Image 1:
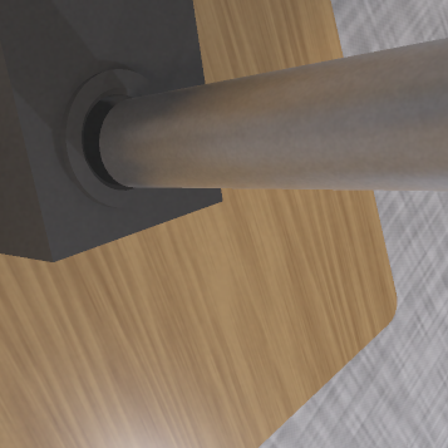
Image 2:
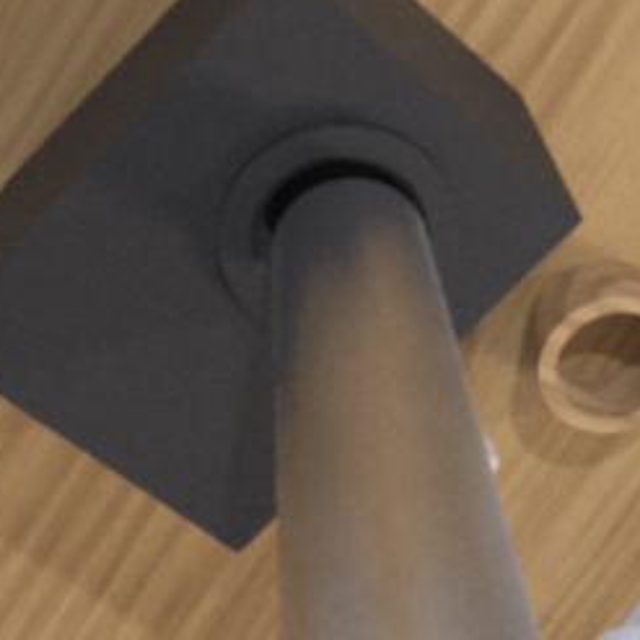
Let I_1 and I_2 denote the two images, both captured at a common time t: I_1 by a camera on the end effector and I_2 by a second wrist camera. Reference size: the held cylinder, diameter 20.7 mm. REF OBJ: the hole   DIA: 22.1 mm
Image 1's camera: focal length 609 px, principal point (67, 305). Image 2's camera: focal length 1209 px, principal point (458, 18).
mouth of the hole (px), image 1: (123, 139)
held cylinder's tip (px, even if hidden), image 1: (130, 144)
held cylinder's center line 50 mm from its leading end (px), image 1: (301, 129)
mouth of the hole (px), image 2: (340, 237)
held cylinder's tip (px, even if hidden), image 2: (348, 242)
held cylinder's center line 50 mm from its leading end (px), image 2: (384, 481)
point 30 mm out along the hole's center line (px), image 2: (350, 361)
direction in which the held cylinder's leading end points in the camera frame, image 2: [-0.15, -0.29, 0.95]
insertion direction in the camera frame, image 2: [-0.13, -0.30, 0.94]
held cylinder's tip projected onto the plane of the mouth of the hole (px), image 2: (348, 233)
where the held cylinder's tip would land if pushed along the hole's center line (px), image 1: (123, 144)
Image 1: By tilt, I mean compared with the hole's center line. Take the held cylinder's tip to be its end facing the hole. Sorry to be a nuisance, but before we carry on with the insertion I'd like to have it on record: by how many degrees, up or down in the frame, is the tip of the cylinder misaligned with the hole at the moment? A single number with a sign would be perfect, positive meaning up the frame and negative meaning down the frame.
+2°
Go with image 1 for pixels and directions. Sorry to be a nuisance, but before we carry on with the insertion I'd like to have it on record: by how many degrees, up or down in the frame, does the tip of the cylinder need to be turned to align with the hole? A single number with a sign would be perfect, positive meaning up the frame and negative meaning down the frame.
-2°
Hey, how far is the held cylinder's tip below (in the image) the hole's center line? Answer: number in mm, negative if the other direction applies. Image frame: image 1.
1
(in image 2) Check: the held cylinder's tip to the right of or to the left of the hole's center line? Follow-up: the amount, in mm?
right, 1 mm
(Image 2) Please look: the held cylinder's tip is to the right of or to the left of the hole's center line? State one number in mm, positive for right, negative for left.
1
